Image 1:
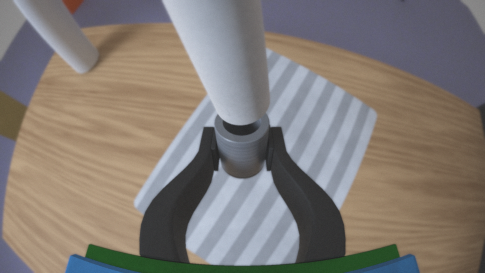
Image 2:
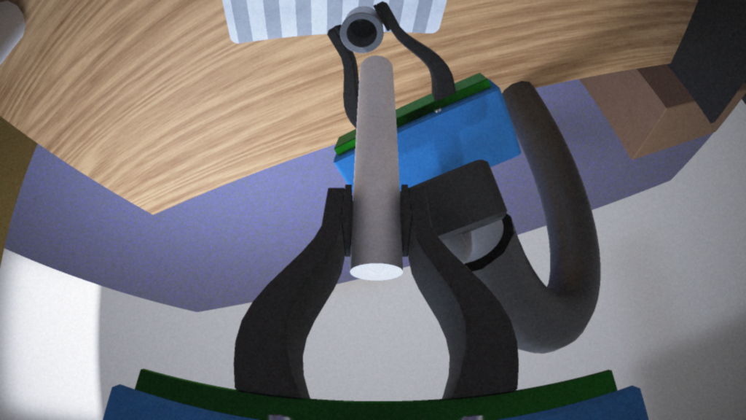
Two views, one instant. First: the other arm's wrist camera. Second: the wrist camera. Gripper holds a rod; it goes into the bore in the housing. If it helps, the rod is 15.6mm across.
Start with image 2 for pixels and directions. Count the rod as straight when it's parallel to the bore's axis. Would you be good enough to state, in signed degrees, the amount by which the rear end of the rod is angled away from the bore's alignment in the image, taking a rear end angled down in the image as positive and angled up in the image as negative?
+17.2°
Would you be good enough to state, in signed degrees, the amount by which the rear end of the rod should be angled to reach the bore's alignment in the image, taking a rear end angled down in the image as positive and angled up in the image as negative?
-17.2°
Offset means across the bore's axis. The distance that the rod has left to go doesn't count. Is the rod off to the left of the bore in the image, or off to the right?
It's off to the right.
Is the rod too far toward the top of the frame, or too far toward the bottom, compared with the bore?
Too far toward the bottom
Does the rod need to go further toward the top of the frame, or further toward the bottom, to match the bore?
Further toward the top
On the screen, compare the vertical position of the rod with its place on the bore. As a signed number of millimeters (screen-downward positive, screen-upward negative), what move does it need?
-12.9 mm
